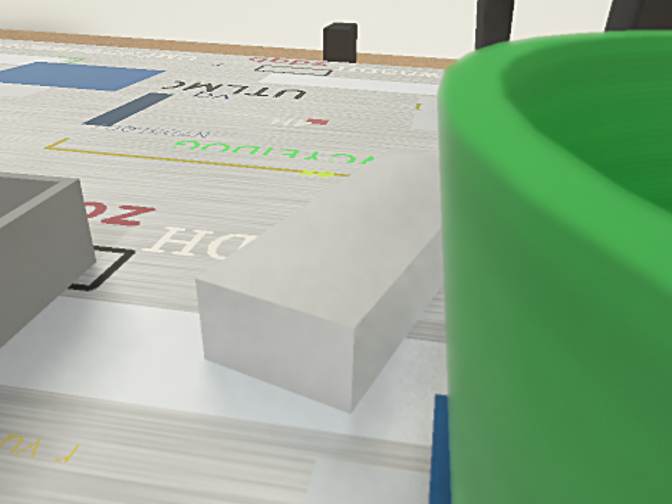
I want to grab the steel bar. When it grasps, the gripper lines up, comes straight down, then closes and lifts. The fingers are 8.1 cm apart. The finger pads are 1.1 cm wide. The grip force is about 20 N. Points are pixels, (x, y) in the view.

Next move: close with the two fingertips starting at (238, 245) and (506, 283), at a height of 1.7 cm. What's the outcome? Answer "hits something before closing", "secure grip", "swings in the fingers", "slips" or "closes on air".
swings in the fingers
